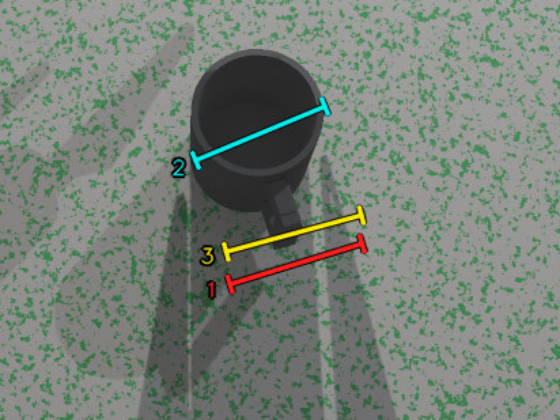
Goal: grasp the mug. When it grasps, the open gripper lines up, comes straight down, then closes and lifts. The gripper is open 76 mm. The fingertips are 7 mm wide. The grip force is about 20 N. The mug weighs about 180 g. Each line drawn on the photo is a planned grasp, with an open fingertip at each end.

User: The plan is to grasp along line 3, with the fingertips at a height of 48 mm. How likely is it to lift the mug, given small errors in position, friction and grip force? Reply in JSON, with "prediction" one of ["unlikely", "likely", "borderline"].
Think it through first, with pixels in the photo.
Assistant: Open fingertips: (226, 251) and (361, 215)
Way in: clear.
The fingers overlap it by 23 mm from their tips.
Width at the pads: 12 mm
Once gripped, the pads press on it head-on.
Weight: about 180 g
Center of mass: (255, 147), 55 mm horizontally from the middle of where it's gripped
The pads can hold that.
Answer: {"prediction": "likely"}
